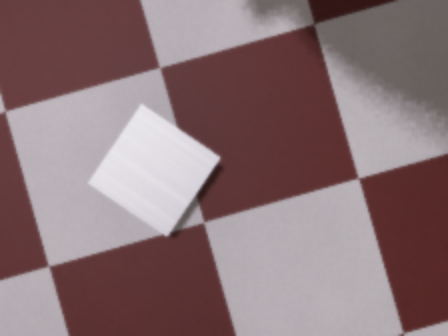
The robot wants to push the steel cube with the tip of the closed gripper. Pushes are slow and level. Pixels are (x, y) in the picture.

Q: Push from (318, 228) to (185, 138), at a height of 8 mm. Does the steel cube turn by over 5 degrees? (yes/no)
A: yes

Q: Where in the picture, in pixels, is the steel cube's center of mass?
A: (154, 169)

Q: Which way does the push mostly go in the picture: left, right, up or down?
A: left
